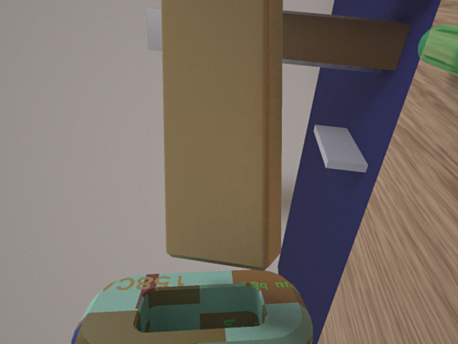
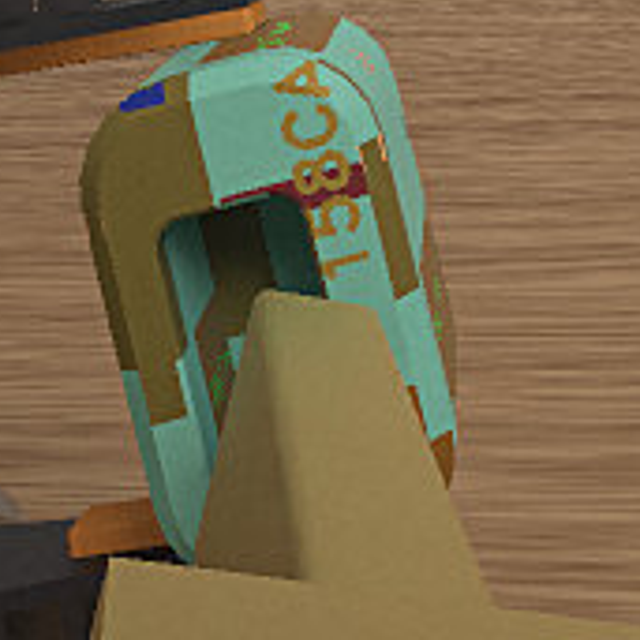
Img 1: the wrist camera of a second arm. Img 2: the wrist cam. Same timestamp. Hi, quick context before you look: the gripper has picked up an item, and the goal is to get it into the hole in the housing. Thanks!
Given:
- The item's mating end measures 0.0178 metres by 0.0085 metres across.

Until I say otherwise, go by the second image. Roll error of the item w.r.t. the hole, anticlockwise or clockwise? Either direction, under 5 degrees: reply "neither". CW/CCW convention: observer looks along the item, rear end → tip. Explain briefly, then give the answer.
Across its tip, its midline runs from (236, 421) to (336, 436)
Matched to the hole, that would run from (236, 445) to (336, 412)
So it's rolled about 27° clockwise
Answer: clockwise
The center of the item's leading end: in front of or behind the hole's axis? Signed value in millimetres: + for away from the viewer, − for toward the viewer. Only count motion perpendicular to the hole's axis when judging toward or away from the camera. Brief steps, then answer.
The second image: tip at (286, 429), hole at (256, 346)
The first image: tip at (223, 256), hole at (201, 305)
Let g be the gap along the axis, d the offset away from the second image's camera, and s the offset to the right in the second image
s ≈ 3.8 mm
In the second image it looks 4.2 mm out along the axis: 0.32 g + 0.95 d - 0.04 s = 4.2
In the first image it looks 7.1 mm out along the axis: 0.81 g - 0.33 d + 0.49 s = 7.1
Solving: g = 7.3 mm, d = 2.1 mm
Answer: 2.1
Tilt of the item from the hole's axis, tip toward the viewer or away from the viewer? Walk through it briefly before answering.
Tip at (286, 429)
20 mm back along its center line: (308, 553)
If it were straight, that would be at (248, 566)
The difference has a component of 26.7 px toward the viewer
At about 18.68 px/mm, that's 26.7 / 18.68 = 1.4 mm
Its rear end leans asin(1.4 / 20) = 4° that way, so its tip points away from the viewer
Answer: away
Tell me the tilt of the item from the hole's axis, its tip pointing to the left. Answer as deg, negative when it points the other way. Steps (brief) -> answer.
Tip at (286, 429)
20 mm back along its center line: (308, 553)
If it were straight, that would be at (248, 566)
The difference has a component of 53.4 px to the right
At about 18.2 px/mm, that's 53.4 / 18.2 = 2.9 mm
Its rear end leans asin(2.9 / 20) = 8° that way, so its tip points to the left
Answer: 8
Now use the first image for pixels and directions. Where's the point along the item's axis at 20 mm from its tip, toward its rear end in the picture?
(222, 135)
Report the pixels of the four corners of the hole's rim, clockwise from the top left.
(146, 289), (256, 283), (267, 323), (133, 331)
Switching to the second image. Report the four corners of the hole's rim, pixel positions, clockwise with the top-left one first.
(149, 228), (296, 189), (362, 462), (215, 503)
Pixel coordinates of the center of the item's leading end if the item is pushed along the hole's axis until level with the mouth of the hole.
(297, 389)
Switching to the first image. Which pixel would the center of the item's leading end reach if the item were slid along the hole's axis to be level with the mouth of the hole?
(223, 296)
